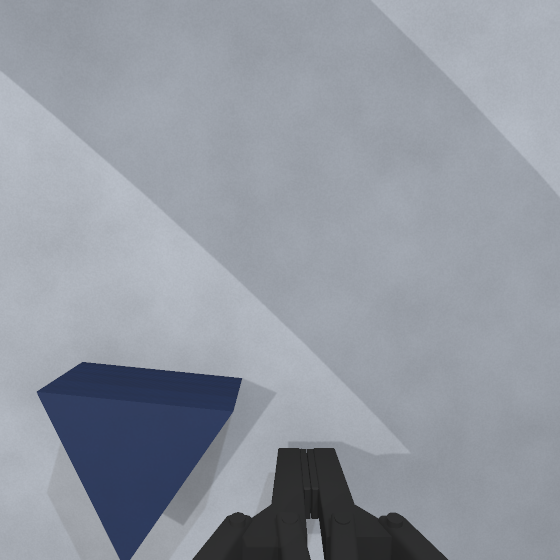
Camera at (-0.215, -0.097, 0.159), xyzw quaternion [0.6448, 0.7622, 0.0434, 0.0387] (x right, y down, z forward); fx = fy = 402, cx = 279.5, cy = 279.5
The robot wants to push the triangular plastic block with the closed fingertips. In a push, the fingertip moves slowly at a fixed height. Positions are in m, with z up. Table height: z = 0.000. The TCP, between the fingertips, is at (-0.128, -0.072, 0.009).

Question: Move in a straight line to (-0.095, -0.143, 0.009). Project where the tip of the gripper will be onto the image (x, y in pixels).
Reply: (119, 508)

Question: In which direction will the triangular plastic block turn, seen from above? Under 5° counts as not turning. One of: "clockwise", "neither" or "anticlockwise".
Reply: clockwise

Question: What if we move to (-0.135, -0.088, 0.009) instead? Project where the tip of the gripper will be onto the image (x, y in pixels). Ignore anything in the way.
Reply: (271, 438)

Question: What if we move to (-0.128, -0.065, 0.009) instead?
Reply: (325, 464)

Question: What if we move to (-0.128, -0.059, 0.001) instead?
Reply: (336, 456)
